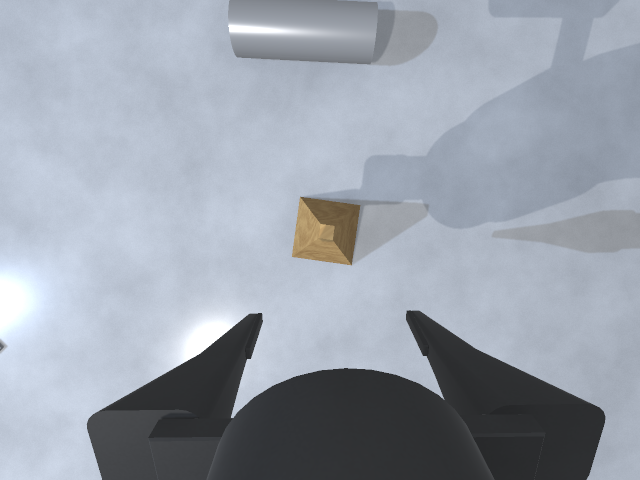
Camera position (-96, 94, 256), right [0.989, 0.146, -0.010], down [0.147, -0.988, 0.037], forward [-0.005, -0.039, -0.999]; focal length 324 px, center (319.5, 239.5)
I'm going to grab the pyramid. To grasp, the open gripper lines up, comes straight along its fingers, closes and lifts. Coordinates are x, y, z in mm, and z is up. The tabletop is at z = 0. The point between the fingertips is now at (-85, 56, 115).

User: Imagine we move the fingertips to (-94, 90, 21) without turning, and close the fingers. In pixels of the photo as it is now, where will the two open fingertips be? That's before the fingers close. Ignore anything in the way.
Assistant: (281, 233) and (368, 232)

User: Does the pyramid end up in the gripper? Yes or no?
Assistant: Yes

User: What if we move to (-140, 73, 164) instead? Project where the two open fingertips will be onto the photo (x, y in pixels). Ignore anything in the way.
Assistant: (52, 277) and (269, 273)

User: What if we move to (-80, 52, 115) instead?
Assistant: (274, 327) and (417, 325)

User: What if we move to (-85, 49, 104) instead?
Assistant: (264, 325) and (397, 323)
